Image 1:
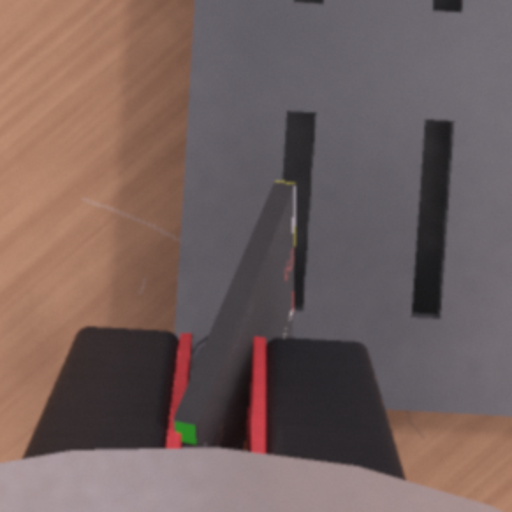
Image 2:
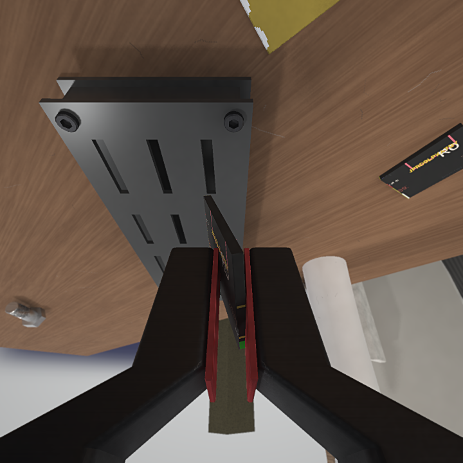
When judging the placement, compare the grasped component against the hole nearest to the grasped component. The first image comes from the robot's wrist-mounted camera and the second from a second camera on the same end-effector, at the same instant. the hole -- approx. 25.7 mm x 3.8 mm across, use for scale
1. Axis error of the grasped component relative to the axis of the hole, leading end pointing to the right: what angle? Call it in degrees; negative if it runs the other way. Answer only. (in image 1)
16

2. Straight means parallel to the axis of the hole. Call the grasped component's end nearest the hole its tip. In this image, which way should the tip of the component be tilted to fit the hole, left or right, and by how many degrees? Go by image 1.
Left, 16 degrees

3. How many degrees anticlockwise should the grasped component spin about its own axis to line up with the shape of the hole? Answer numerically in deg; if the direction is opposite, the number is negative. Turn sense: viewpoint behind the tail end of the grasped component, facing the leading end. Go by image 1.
0

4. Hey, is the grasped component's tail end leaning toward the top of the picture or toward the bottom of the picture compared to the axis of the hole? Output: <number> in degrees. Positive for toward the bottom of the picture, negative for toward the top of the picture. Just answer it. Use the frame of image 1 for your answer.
27

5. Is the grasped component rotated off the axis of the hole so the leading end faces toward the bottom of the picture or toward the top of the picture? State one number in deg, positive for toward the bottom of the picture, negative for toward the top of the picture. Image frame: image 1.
-27

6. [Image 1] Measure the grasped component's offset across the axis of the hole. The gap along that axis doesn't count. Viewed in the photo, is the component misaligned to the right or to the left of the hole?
Left

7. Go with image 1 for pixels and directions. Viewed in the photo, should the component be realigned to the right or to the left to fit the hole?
Right

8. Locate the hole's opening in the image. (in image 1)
(295, 211)

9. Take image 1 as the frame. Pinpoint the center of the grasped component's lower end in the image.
(284, 269)

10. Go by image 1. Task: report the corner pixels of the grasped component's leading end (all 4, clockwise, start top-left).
(275, 178), (295, 182), (293, 353), (274, 349)

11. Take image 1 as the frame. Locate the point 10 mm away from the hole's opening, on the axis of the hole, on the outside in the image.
(298, 228)

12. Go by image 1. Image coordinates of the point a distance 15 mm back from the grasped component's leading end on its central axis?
(245, 373)

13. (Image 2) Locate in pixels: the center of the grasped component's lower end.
(211, 233)

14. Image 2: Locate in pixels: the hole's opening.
(209, 169)

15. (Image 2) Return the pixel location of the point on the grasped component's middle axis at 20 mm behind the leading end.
(226, 271)

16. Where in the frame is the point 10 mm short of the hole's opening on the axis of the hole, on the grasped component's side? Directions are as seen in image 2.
(207, 189)

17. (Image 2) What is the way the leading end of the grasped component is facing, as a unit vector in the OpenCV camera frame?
[-0.25, -0.43, 0.87]

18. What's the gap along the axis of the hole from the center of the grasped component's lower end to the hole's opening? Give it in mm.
28.3 mm

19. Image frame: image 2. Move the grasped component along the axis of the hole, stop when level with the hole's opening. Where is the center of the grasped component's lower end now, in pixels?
(214, 168)

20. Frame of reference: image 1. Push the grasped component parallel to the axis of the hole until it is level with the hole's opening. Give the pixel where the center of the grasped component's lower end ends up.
(278, 215)

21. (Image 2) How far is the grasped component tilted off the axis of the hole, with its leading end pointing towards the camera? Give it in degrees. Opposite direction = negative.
-31

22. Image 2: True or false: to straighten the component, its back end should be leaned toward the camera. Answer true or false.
false
